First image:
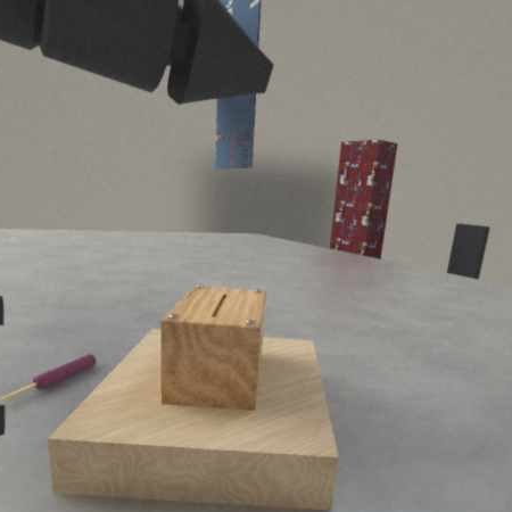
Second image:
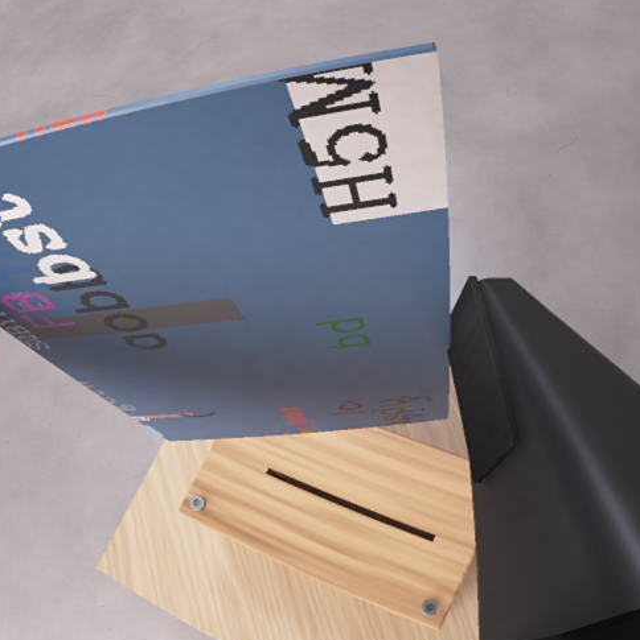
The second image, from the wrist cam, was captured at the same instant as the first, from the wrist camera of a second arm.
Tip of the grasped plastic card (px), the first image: (231, 168)
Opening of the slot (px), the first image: (219, 304)
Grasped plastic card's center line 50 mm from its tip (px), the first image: (236, 61)
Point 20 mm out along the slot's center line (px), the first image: (221, 270)
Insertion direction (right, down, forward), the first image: [-0.08, 0.95, 0.31]
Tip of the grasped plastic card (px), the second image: (303, 431)
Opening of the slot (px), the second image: (348, 504)
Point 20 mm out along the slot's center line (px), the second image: (338, 494)
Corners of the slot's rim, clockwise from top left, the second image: (269, 467), (435, 534), (432, 542), (266, 473)
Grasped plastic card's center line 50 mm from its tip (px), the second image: (217, 324)
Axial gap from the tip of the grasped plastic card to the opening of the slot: 75.1 mm
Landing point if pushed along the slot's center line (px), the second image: (353, 493)
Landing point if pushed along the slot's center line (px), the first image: (226, 305)

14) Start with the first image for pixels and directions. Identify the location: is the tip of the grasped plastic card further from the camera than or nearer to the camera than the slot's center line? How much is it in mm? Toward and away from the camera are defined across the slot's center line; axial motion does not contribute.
Nearer, 0.5 mm

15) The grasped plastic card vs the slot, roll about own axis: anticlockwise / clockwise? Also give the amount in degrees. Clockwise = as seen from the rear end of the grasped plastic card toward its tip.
Anticlockwise, 26°

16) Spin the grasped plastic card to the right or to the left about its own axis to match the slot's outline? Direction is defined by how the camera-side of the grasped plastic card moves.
Left

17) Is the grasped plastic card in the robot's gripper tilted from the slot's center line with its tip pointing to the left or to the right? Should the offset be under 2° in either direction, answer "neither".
neither
